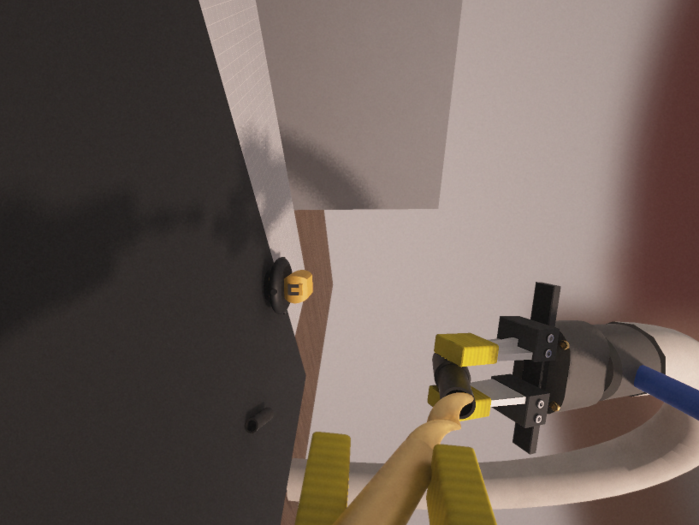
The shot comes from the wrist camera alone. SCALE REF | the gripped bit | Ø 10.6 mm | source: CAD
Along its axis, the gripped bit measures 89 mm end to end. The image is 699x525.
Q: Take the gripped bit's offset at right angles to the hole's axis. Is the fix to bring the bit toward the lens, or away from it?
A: Away from the lens, 8 mm.
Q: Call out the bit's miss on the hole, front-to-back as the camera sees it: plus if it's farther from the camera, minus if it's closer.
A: -8 mm
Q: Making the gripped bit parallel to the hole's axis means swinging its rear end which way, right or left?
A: Right
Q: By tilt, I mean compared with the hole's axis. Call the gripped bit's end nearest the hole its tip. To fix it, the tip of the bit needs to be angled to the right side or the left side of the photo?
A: It needs to be angled to the left side.
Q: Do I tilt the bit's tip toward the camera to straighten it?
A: Yes.
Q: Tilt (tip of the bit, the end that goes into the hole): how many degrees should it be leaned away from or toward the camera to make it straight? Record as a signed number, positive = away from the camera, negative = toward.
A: -11°
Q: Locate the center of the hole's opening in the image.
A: [458, 403]
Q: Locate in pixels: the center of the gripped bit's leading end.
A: [459, 399]
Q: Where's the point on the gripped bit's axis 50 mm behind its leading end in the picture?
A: [417, 458]
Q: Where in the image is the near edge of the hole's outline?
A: [454, 389]
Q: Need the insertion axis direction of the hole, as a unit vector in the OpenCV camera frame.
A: [0.21, -0.08, 0.97]
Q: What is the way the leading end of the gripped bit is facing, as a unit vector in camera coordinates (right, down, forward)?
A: [0.52, 0.05, 0.86]
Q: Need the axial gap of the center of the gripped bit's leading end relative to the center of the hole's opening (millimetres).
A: 13 mm
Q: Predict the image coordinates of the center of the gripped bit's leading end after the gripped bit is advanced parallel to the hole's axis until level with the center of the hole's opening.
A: [456, 384]
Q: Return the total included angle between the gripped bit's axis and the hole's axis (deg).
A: 20°
